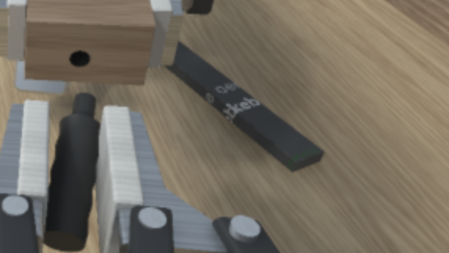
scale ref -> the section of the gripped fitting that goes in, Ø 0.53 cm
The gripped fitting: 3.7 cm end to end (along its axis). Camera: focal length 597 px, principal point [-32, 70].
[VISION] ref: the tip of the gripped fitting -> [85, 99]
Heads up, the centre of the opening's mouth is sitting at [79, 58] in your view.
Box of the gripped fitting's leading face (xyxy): [74, 92, 96, 105]
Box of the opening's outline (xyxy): [69, 50, 90, 67]
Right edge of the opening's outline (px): [90, 58]
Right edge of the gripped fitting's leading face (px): [96, 100]
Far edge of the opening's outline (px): [80, 67]
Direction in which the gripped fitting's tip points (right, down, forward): [0.25, -0.75, 0.61]
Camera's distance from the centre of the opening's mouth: 16.3 cm
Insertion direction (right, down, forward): [0.12, -0.61, 0.78]
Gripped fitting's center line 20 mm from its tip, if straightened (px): [88, 159]
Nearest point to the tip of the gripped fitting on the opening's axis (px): [81, 106]
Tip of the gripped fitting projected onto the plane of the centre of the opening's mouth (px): [83, 51]
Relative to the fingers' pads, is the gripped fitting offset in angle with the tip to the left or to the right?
Right
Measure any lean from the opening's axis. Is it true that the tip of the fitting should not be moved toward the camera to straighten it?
Yes
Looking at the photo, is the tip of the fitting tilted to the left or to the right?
To the right.
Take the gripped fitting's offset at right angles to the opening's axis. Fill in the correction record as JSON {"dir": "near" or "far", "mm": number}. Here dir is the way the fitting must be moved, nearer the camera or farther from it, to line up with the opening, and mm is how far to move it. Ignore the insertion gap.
{"dir": "far", "mm": 2}
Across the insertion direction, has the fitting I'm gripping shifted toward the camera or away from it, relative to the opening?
It has shifted toward the camera.
